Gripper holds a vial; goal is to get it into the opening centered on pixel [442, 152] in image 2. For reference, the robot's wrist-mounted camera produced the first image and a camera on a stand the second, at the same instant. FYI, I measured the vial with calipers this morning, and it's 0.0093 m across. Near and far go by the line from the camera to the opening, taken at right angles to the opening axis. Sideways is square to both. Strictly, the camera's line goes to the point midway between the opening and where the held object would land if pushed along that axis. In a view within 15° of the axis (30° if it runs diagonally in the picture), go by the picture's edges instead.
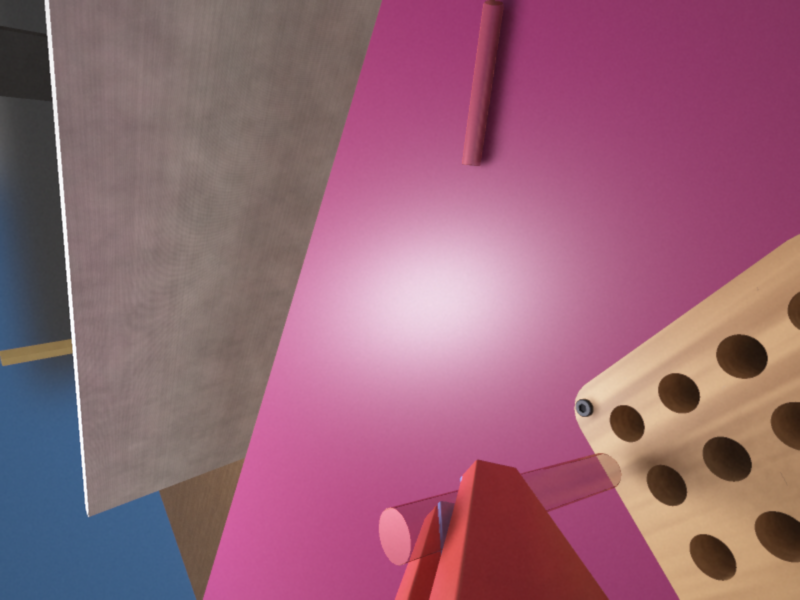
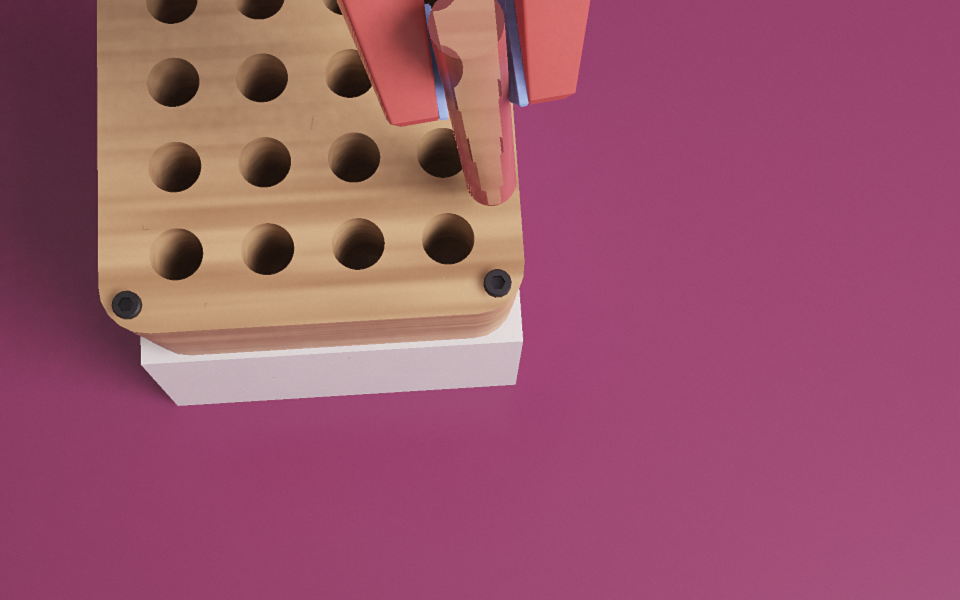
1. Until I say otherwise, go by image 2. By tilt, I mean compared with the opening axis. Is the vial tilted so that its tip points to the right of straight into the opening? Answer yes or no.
yes

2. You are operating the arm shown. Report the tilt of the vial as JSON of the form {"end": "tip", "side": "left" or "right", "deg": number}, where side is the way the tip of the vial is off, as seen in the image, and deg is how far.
{"end": "tip", "side": "right", "deg": 5}

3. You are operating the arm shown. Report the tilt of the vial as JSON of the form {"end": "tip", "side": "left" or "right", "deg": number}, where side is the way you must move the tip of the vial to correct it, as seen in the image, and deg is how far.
{"end": "tip", "side": "left", "deg": 5}

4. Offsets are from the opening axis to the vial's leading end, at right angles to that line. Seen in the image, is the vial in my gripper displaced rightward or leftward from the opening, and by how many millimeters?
Rightward, 9.7 mm

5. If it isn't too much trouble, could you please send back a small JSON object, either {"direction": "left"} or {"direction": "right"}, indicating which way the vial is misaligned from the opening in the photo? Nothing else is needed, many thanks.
{"direction": "right"}

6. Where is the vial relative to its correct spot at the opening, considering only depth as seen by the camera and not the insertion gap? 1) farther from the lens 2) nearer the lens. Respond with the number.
2

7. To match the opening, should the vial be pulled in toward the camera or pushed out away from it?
Pushed out
